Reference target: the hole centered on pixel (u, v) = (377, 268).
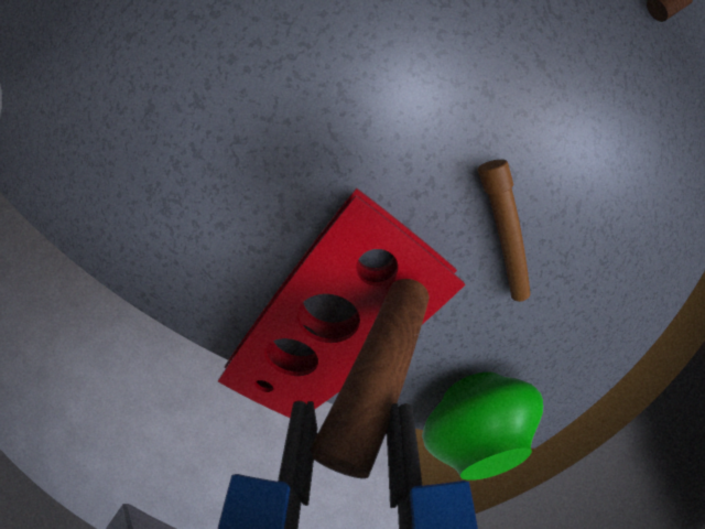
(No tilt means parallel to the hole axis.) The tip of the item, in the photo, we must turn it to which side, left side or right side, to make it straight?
left

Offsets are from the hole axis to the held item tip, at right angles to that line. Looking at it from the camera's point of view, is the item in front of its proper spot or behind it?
behind

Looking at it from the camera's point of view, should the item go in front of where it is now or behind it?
front

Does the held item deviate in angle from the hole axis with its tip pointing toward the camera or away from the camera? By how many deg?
toward, 1 degree
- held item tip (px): [408, 295]
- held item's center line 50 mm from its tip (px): [377, 376]
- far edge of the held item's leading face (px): [411, 310]
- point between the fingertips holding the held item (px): [352, 416]
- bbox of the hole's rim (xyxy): [356, 248, 398, 286]
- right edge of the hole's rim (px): [398, 264]
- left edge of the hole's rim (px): [356, 272]
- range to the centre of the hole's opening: 13.7 cm
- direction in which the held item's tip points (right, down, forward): [0.37, -0.52, 0.77]
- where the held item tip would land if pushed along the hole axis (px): [407, 289]
